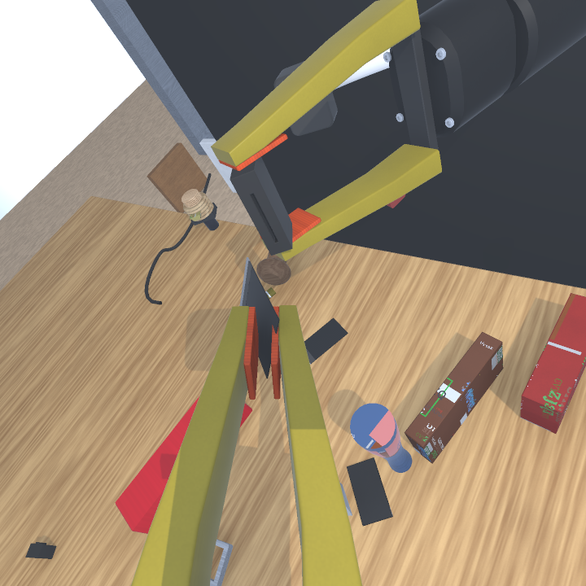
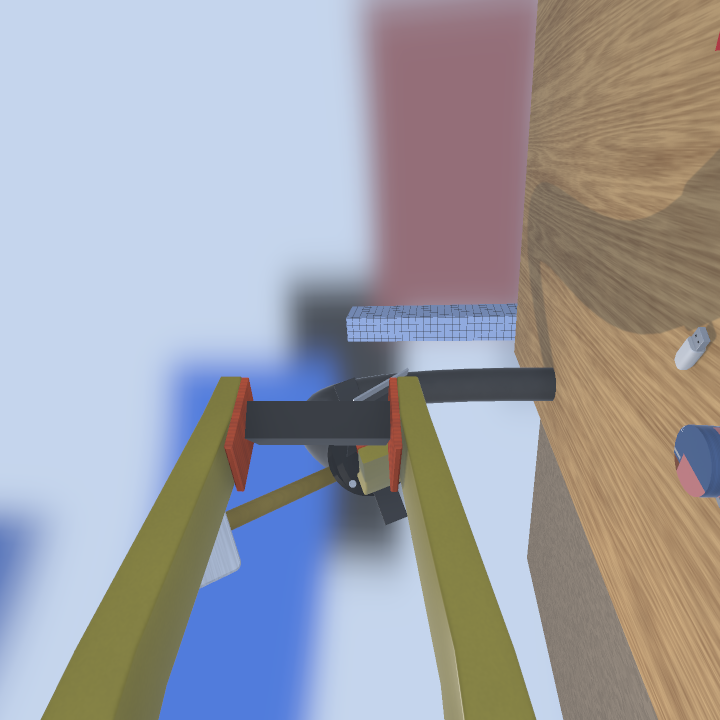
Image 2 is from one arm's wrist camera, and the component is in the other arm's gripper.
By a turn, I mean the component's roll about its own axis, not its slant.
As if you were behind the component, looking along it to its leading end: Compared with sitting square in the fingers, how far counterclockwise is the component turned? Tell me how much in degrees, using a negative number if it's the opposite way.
-12
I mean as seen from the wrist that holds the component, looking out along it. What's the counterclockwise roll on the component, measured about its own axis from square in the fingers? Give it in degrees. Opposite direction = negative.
-12
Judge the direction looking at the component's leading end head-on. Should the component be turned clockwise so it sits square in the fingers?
Yes
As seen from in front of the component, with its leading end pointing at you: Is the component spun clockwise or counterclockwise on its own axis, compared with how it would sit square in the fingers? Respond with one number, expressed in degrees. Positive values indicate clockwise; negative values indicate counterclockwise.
-12
